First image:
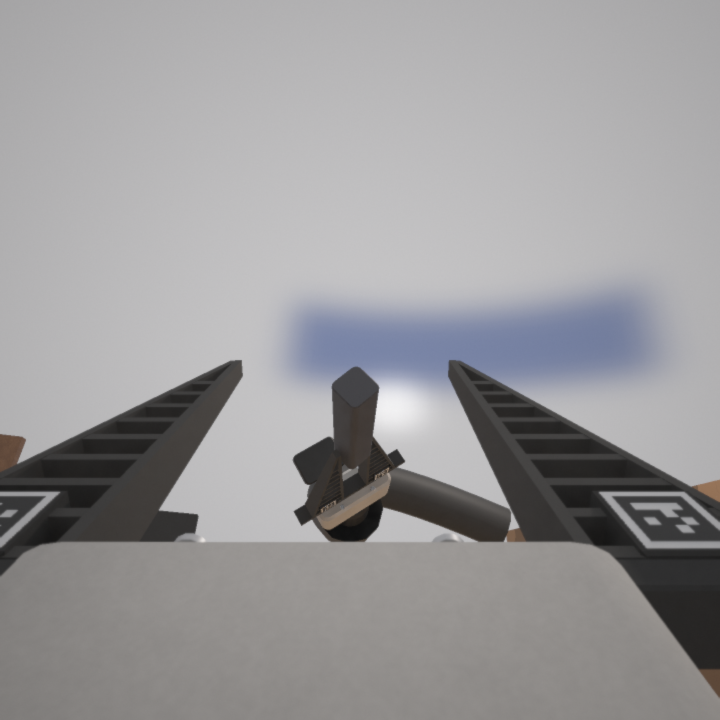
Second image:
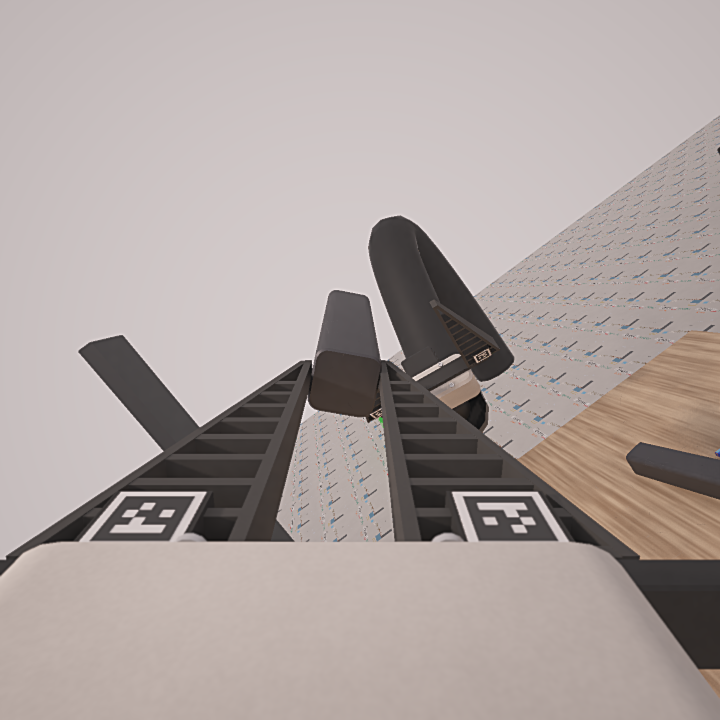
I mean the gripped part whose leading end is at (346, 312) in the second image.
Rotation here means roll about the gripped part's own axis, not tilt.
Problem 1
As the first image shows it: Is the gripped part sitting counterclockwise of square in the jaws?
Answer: Yes
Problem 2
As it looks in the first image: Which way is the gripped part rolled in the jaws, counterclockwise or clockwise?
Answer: Counterclockwise
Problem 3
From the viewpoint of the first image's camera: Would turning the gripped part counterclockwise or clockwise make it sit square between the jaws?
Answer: Clockwise
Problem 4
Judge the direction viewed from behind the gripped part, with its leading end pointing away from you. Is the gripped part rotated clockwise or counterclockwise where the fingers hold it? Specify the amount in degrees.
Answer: Clockwise, 11 degrees
